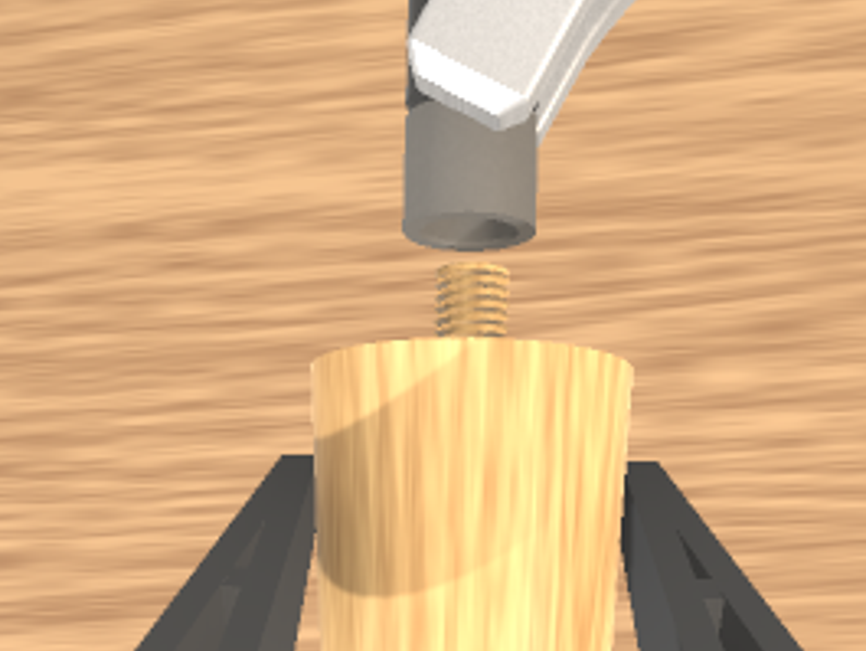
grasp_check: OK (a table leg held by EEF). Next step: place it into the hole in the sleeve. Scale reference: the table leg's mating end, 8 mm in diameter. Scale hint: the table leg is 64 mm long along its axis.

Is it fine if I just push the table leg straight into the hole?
Not yet. Shift the table leg 2.9 mm to the near side. Then push it straight in.
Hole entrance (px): (468, 232)
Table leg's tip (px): (472, 271)
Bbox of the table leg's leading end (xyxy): [436, 261, 508, 280]
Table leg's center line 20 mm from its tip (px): (468, 460)
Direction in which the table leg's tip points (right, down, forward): [0.03, -1.00, 0.05]
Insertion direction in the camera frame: [0.03, -1.00, 0.05]
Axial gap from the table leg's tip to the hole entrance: 3.2 mm
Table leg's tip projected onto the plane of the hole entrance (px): (473, 240)
